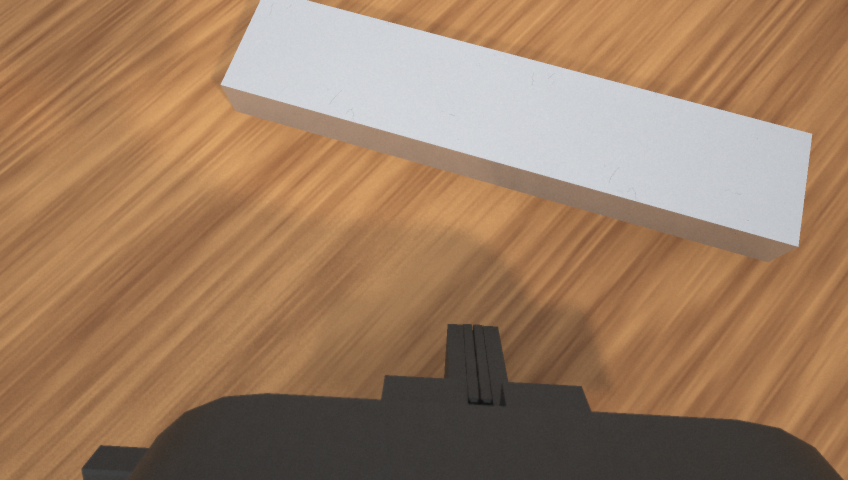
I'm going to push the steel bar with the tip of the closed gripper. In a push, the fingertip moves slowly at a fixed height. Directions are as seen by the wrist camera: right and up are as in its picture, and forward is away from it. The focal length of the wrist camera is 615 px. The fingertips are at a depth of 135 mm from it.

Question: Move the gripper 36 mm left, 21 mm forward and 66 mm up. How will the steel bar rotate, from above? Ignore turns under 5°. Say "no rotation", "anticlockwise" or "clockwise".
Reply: clockwise
